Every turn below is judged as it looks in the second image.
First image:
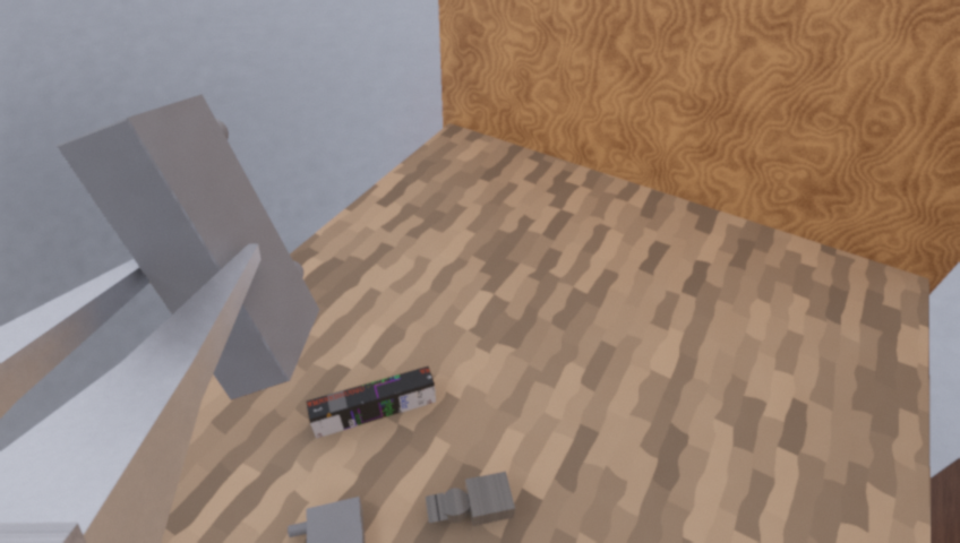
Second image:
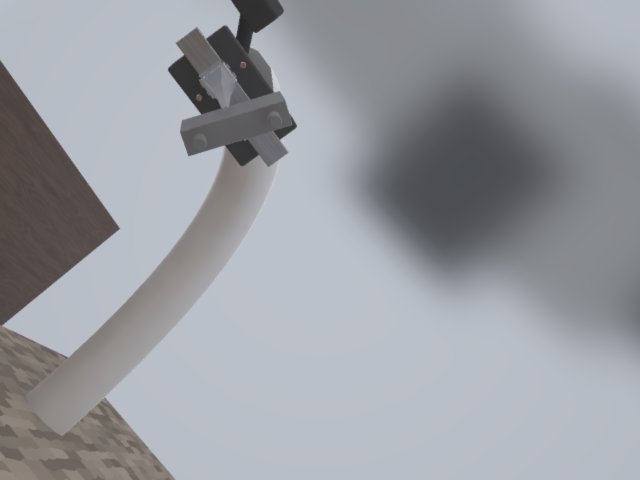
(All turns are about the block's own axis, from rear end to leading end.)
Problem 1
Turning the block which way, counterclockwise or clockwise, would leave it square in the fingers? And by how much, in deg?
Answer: counterclockwise, 19 degrees
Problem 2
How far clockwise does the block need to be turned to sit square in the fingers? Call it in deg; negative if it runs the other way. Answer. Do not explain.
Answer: -19
